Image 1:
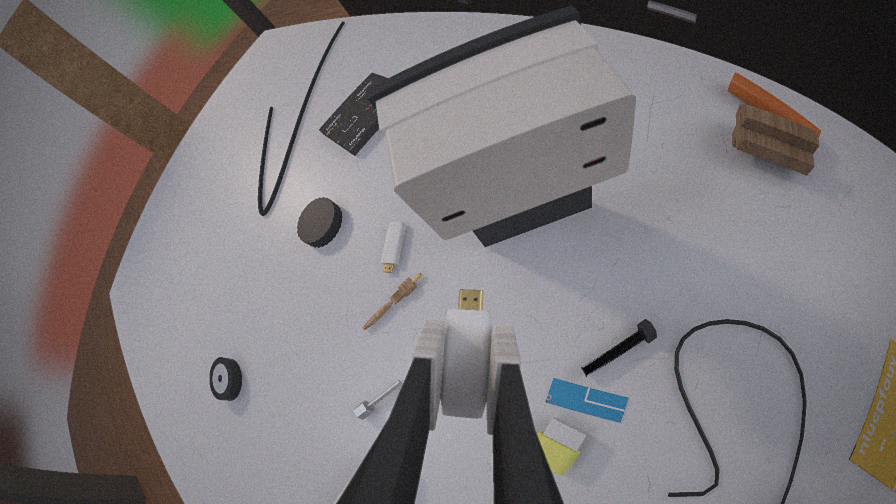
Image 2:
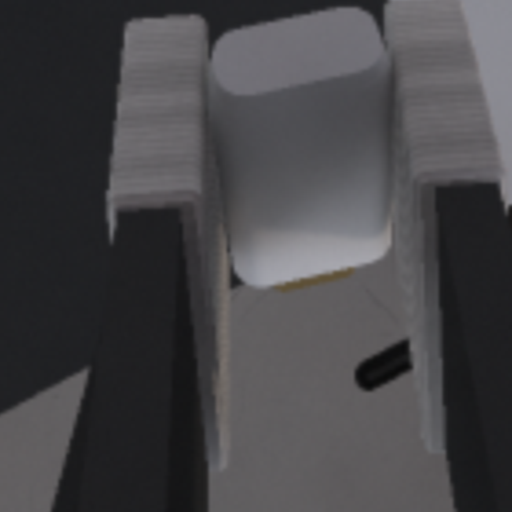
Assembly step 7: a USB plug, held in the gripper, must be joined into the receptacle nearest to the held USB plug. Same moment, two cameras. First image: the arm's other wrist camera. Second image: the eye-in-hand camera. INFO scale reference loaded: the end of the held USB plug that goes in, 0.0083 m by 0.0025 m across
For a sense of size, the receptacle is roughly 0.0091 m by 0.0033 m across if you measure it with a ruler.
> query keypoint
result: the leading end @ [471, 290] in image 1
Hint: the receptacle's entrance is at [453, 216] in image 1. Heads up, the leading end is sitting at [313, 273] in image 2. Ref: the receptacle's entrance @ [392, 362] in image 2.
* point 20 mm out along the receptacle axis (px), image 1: [466, 266]
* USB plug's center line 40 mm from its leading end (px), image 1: [462, 409]
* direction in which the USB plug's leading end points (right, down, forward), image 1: [0.07, -0.97, 0.25]
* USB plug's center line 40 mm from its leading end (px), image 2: [298, 64]
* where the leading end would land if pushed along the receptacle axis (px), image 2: [388, 320]
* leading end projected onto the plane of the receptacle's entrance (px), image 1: [453, 222]
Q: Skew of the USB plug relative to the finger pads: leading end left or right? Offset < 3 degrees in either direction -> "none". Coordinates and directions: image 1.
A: none
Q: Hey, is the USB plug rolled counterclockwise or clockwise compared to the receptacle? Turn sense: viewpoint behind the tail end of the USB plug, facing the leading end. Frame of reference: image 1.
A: clockwise
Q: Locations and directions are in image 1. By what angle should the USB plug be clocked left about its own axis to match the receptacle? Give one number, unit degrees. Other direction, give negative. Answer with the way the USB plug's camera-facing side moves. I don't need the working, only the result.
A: +9
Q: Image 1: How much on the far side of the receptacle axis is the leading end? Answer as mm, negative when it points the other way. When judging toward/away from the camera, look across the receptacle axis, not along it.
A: +4.4
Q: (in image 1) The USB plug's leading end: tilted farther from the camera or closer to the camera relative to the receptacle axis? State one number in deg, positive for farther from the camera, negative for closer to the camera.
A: -9
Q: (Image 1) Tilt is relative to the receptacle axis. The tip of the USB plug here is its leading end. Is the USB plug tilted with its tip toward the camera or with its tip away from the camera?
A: It's tilted 9° with its tip toward the camera.
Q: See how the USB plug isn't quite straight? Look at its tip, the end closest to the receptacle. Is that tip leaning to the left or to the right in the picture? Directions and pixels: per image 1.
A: Right
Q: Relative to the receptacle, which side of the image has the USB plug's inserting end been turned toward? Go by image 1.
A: Right
